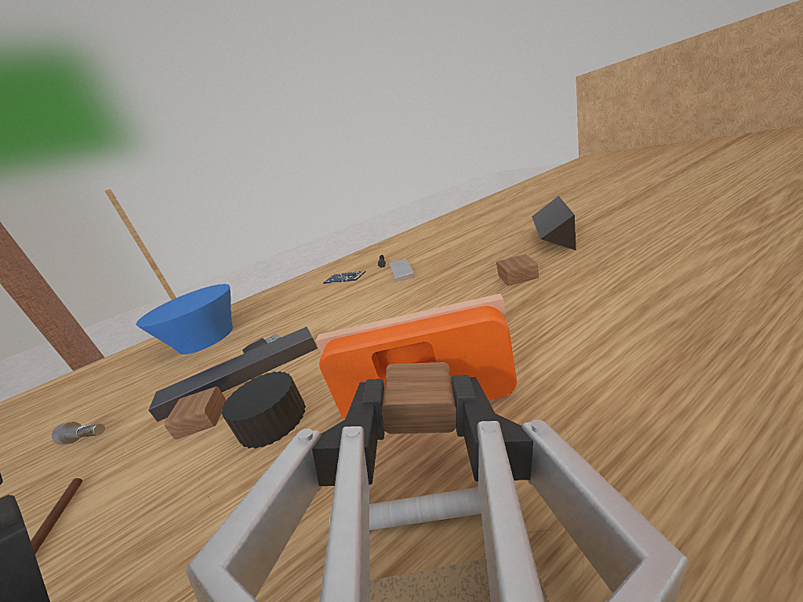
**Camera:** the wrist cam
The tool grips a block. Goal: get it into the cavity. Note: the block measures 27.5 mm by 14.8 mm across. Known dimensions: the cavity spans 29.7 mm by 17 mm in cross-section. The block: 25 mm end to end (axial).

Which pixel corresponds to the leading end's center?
(418,376)
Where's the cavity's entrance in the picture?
(404,361)
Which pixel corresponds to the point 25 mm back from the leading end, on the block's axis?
(419,418)
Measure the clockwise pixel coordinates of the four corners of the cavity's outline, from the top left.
(369,353), (430,340), (438,369), (379,381)
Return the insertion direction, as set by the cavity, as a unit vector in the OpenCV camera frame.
[0.03, -0.44, 0.90]
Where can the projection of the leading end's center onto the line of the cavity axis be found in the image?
(403,377)
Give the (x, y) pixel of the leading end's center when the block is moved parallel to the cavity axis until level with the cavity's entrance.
(417,360)
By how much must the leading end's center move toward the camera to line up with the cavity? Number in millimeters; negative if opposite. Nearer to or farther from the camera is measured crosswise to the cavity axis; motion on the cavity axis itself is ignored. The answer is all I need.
-0.4
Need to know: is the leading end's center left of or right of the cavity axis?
Right
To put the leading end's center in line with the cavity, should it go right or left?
Left
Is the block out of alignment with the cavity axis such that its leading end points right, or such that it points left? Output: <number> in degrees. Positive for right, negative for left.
0.2
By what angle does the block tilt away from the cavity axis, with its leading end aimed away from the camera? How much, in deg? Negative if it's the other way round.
-0.1
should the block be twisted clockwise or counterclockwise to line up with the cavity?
counterclockwise
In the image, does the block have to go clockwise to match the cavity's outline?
No.
